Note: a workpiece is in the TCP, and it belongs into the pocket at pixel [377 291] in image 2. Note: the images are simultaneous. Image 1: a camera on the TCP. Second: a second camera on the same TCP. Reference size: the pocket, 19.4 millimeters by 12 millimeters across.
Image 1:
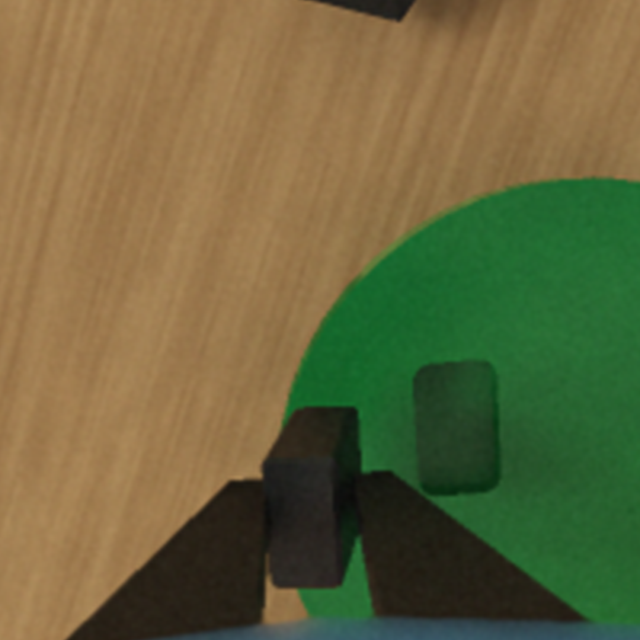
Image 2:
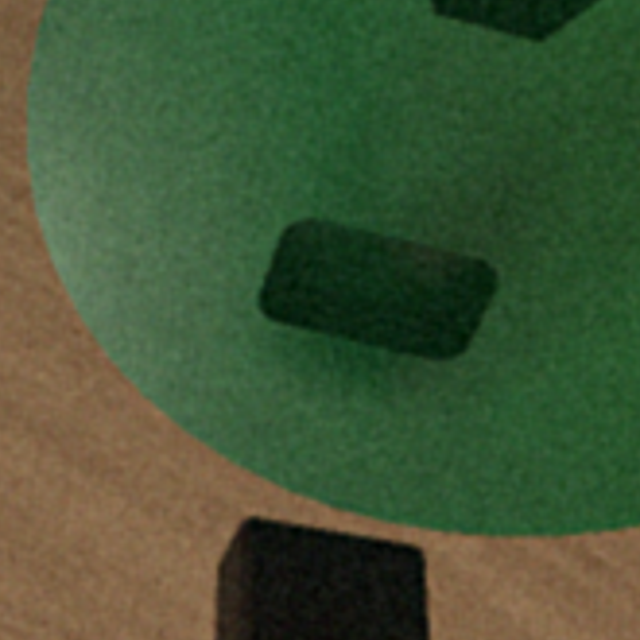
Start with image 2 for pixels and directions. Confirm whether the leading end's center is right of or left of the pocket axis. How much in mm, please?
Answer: left, 5.3 mm
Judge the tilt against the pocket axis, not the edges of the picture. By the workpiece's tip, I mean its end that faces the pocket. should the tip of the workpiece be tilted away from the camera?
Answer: yes
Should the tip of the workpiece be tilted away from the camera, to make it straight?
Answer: Yes
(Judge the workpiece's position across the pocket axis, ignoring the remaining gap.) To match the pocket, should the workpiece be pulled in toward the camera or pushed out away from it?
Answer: Pulled in
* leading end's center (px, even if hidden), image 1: (328, 464)
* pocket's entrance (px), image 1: (457, 429)
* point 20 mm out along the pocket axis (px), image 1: (475, 459)
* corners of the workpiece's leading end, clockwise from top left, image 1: (297, 411), (354, 409), (360, 517), (304, 518)
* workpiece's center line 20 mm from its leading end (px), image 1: (307, 512)
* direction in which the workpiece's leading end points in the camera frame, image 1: [0.16, -0.36, 0.92]
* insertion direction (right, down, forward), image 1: [0.01, -0.29, 0.96]
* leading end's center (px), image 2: (320, 553)
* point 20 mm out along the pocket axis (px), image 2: (385, 457)
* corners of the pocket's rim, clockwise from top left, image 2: (289, 210), (508, 265), (460, 366), (250, 317)
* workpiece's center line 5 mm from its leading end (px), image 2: (321, 606)
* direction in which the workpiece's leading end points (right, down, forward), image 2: [-0.01, -0.70, 0.72]
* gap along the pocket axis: 13.1 mm
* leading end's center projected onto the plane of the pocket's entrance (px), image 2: (320, 445)
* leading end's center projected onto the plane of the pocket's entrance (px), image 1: (326, 444)
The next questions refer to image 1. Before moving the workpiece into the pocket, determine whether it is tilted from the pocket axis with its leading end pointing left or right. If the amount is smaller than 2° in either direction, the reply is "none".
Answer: right
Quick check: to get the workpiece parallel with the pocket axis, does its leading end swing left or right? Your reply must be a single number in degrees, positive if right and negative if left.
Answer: -9
